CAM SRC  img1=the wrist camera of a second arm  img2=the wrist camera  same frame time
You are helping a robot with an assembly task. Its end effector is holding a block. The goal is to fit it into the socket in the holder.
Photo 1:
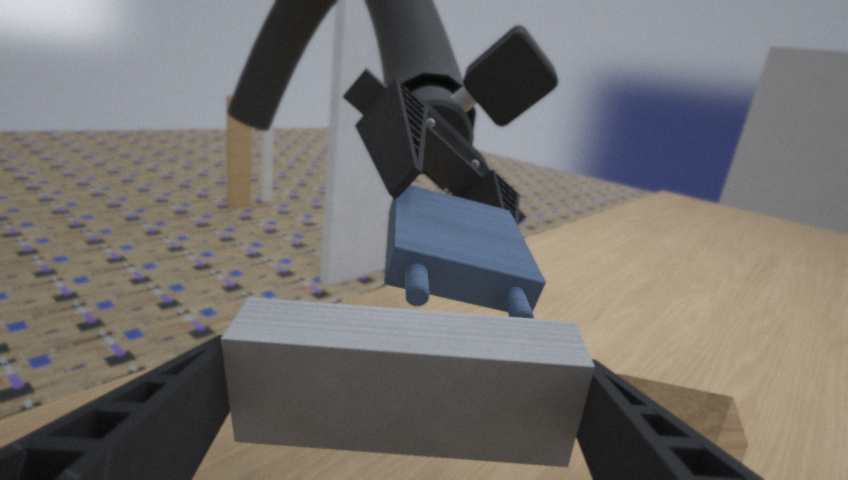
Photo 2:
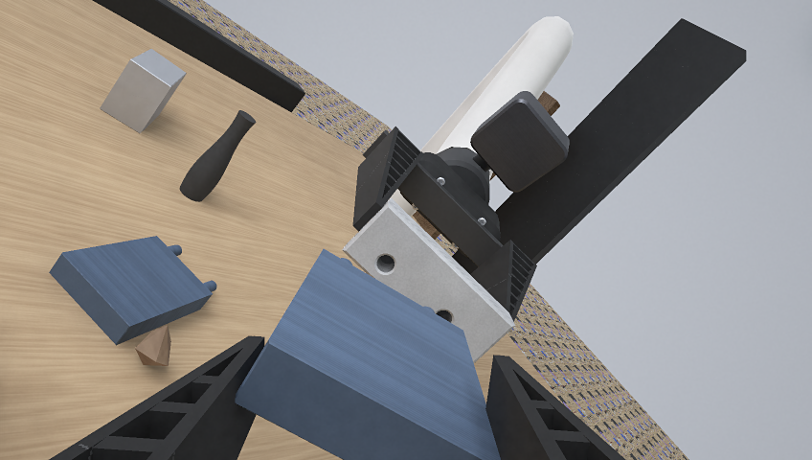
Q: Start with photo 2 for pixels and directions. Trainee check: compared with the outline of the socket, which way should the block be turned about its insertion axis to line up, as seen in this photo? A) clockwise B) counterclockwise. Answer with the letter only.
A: A
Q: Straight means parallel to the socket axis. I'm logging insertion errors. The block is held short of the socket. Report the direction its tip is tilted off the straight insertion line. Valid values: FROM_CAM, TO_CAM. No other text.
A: TO_CAM
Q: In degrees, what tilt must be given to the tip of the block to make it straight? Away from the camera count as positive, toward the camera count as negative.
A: +2°
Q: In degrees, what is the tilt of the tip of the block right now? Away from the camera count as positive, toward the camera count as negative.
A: -2°
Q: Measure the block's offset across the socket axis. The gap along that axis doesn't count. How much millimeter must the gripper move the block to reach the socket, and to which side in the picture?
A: 11 mm to the right
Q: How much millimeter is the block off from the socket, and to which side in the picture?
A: 11 mm to the left
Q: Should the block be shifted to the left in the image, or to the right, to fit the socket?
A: It should be shifted to the right.
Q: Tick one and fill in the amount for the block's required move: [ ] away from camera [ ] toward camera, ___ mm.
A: Away from camera, 7 mm
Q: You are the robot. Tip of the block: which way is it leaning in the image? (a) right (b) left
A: b
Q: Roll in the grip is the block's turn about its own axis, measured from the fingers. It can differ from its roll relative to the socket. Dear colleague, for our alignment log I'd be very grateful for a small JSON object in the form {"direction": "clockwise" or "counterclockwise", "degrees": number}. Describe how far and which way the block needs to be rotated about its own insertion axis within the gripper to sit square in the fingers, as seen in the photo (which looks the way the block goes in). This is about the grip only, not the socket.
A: {"direction": "counterclockwise", "degrees": 27}
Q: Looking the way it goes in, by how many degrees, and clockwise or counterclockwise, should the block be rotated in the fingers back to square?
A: It should be rotated 27° counterclockwise back to square.
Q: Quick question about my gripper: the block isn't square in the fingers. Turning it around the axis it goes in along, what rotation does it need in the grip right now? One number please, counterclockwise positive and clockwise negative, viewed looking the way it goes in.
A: 27°
